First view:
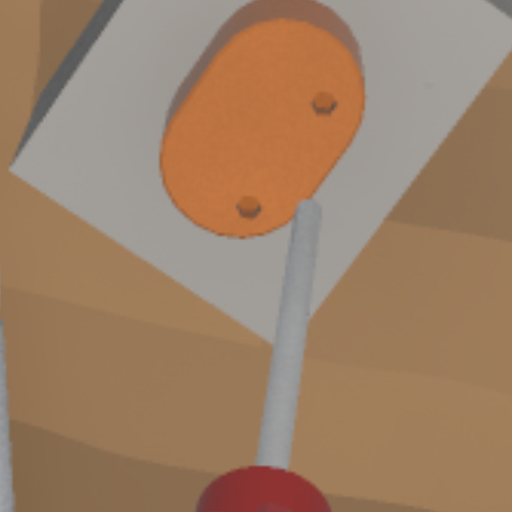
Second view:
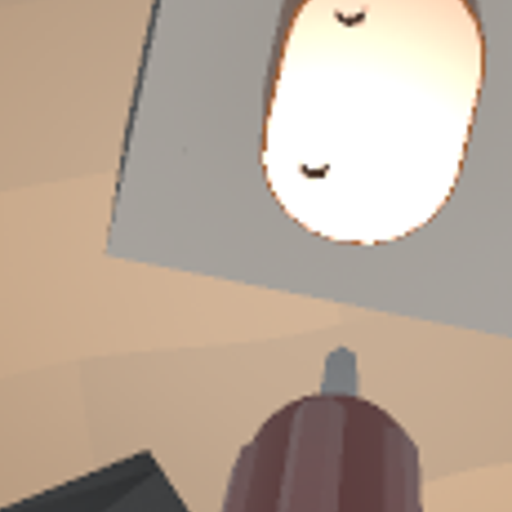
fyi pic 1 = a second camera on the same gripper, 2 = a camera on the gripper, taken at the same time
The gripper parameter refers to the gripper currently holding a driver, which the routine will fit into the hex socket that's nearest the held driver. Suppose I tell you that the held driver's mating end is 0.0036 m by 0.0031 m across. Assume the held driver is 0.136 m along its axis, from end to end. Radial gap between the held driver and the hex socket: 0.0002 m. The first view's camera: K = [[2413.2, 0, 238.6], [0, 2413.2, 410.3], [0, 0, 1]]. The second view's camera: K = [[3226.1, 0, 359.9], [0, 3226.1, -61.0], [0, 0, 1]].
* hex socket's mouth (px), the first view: (323, 103)
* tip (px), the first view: (308, 209)
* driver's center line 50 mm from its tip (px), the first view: (275, 445)
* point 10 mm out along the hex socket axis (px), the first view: (324, 121)
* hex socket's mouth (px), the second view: (314, 166)
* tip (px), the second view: (341, 362)
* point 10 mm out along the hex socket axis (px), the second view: (314, 195)
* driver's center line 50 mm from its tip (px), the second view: (333, 452)
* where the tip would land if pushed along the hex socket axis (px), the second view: (335, 168)
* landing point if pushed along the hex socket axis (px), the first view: (308, 95)

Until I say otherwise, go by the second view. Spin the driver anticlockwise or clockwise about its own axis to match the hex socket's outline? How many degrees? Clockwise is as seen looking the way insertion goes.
Unclear from this view: probably between 35° clockwise and 5° clockwise. A closer look or another angle would help.

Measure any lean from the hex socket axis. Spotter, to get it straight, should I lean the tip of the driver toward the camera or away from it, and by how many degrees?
Toward the camera, 15°

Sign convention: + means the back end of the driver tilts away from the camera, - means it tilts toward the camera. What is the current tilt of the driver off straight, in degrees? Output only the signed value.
-15

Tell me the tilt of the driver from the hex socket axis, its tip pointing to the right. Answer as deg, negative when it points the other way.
1

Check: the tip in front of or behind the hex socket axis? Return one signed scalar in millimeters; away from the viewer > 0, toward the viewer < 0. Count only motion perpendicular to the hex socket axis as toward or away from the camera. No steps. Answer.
0

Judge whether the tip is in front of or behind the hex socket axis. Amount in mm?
0 mm

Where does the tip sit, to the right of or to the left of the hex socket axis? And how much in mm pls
right, 3 mm
